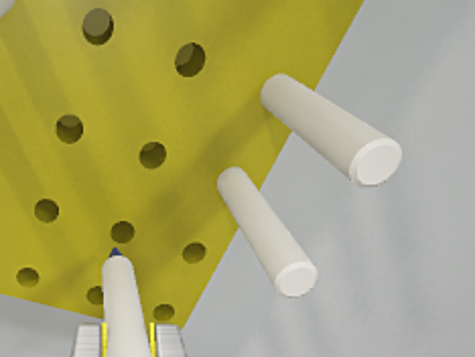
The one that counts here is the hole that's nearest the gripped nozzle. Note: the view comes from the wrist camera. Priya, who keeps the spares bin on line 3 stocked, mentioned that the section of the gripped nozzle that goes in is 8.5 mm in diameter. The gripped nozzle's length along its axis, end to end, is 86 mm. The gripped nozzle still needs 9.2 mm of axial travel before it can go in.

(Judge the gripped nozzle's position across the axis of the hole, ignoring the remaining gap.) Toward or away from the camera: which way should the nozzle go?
Toward the camera
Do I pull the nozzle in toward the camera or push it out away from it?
Pull it in toward the camera, 1.4 mm.
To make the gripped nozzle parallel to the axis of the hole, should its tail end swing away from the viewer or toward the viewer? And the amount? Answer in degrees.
9° away
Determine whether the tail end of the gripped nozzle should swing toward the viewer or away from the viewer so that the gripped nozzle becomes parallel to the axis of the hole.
Away
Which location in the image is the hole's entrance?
(122, 232)
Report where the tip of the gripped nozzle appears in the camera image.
(114, 249)
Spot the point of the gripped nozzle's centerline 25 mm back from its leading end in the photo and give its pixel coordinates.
(118, 275)
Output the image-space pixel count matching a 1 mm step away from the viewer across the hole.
2.5
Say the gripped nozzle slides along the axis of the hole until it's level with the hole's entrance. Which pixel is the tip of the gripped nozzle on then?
(113, 237)
